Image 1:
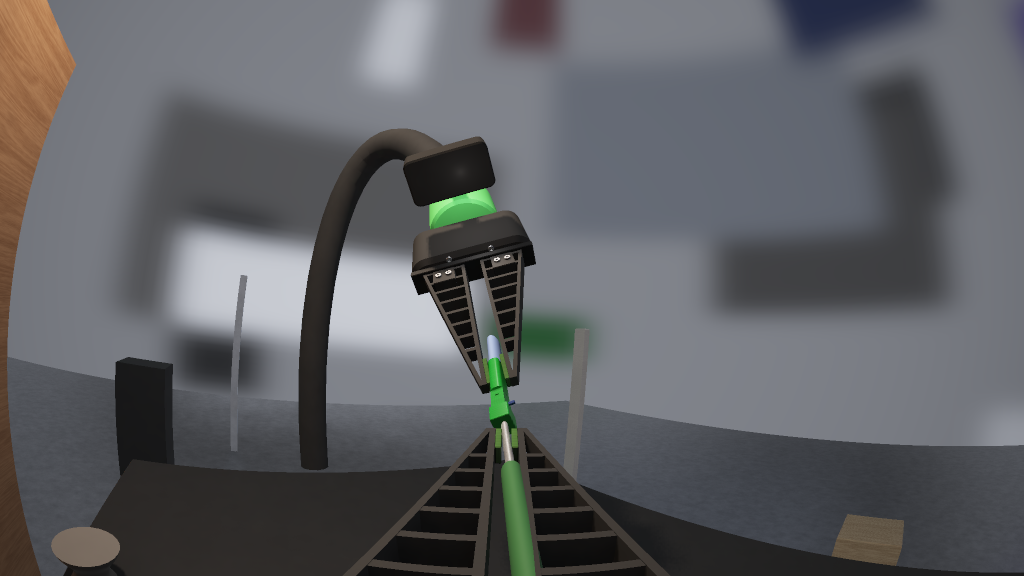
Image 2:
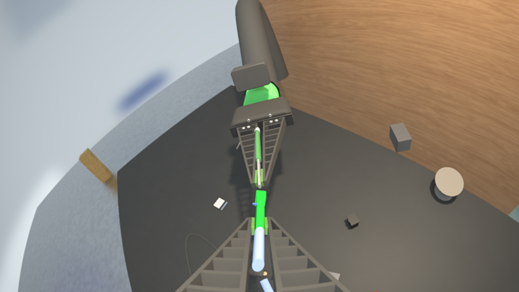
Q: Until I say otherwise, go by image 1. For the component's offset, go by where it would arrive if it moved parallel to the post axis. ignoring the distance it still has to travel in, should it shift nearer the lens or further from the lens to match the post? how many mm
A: nearer the lens, 3 mm
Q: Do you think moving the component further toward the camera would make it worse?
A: No
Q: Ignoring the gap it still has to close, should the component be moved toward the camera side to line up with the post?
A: Yes
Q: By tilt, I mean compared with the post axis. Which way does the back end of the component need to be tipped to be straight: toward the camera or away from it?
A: The back end needs to be tipped away from the camera.
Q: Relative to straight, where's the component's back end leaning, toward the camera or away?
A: It's leaning toward the camera.
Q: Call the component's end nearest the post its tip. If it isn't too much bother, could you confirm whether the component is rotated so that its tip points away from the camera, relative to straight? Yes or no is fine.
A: Yes
